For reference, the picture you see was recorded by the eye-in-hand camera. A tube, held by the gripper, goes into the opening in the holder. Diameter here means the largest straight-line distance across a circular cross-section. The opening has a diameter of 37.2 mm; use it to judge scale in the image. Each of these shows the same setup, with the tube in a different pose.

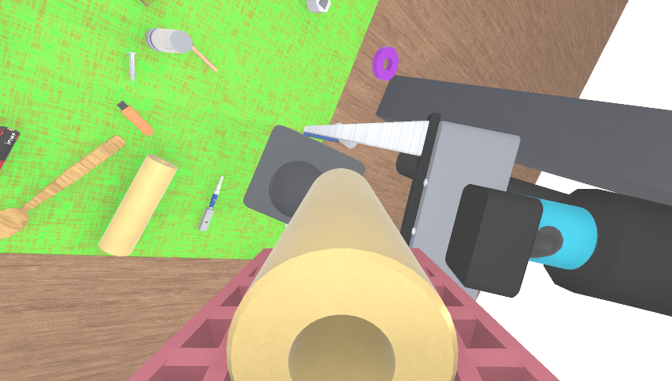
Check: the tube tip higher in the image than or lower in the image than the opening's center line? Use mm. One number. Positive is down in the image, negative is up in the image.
2.1
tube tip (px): (340, 201)

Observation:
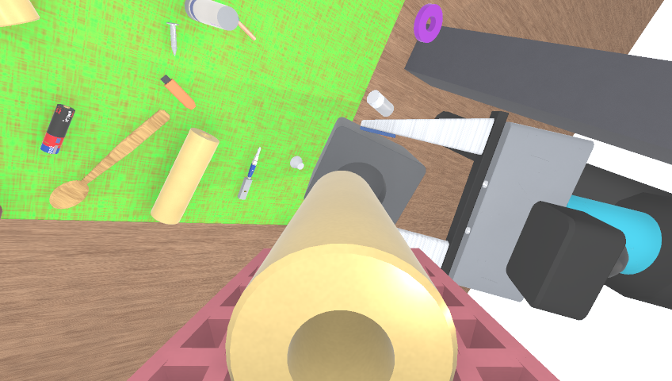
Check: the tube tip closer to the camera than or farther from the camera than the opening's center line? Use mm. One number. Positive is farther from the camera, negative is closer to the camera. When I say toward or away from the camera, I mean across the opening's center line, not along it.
-2.5
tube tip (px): (341, 203)

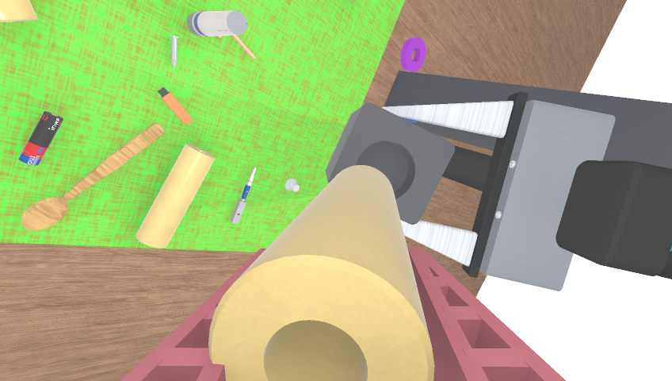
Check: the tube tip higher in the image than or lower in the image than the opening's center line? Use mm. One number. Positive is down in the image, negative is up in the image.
12.5
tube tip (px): (360, 197)

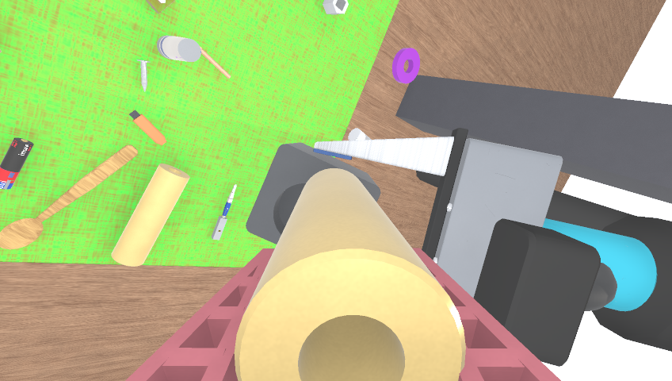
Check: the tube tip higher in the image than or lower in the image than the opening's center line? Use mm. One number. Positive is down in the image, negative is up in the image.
-9.3
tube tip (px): (333, 200)

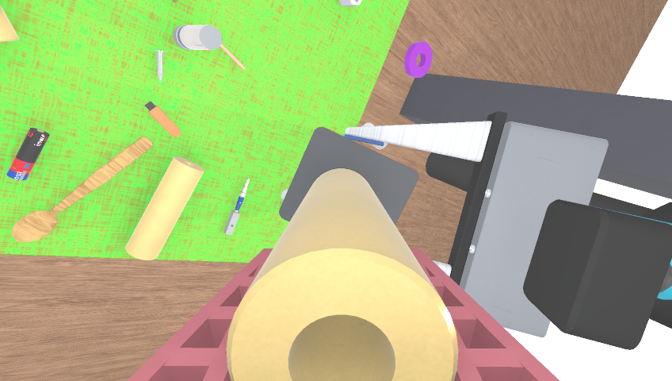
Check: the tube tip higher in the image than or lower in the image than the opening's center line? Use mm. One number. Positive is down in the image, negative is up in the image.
0.0
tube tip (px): (340, 201)

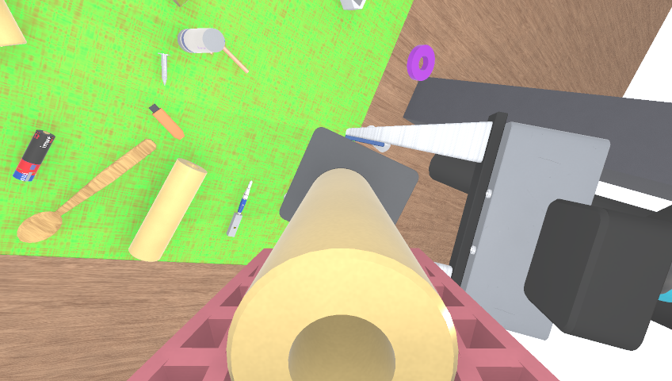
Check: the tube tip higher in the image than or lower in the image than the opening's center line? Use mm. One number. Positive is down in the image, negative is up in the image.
-0.1
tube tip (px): (340, 201)

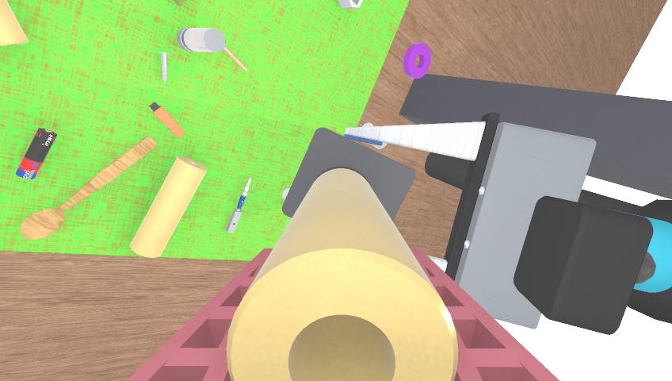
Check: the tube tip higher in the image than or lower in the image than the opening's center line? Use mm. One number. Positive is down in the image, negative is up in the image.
0.1
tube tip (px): (340, 201)

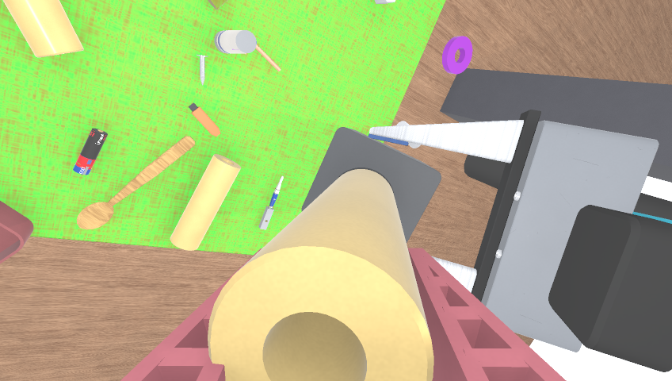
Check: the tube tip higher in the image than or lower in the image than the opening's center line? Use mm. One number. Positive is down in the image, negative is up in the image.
0.3
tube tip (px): (361, 201)
